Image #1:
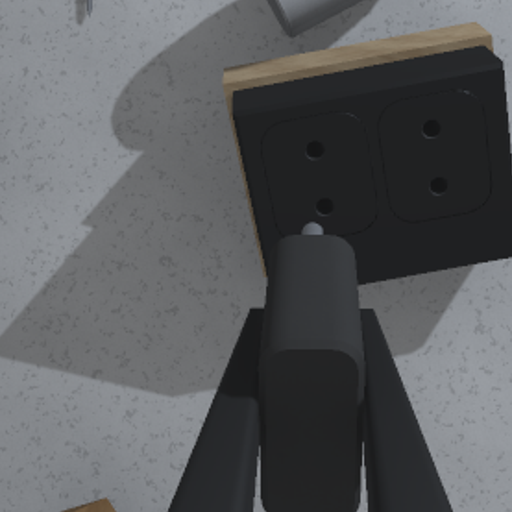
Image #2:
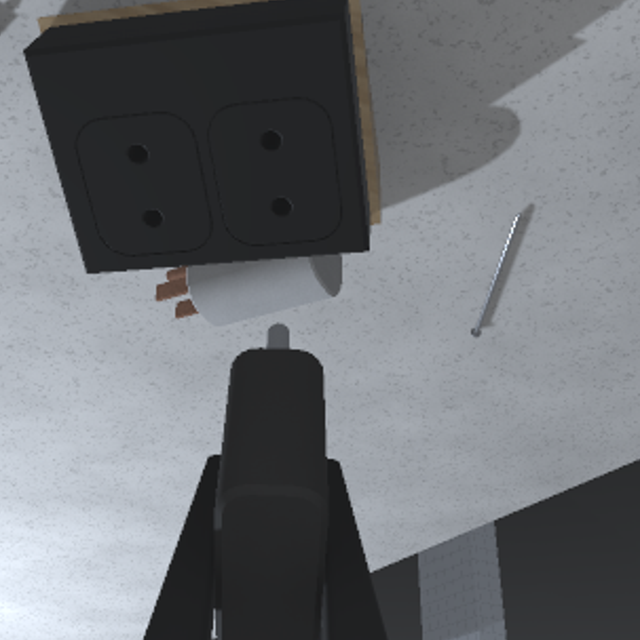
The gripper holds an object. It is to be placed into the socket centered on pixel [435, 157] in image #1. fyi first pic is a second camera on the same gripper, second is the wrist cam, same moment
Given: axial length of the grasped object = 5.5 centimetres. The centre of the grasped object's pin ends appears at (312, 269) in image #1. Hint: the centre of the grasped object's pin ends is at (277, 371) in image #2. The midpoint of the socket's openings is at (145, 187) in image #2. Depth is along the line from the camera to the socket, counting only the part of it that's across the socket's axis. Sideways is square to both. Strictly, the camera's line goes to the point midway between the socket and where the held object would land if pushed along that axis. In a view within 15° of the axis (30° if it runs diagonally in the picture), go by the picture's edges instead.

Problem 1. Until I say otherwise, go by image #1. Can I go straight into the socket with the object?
No. Tilt the object's rear end 4.3° right, pivoting on its tip. Twist it 9.9° counterclockwise, as seen from its rear end. Shift the object 39.3 mm right and 18.1 mm farther from the camera. Then push it straight in.
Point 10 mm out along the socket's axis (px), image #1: (442, 169)
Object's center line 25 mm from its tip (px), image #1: (311, 333)
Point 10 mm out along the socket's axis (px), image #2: (137, 203)
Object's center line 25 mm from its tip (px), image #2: (274, 451)
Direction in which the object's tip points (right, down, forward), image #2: [0.01, -0.52, 0.86]
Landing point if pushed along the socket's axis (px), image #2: (304, 208)
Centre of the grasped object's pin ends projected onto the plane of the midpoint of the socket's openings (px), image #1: (294, 151)

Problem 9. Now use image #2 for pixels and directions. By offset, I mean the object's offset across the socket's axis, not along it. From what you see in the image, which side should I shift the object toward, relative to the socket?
The left

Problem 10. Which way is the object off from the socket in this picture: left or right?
right
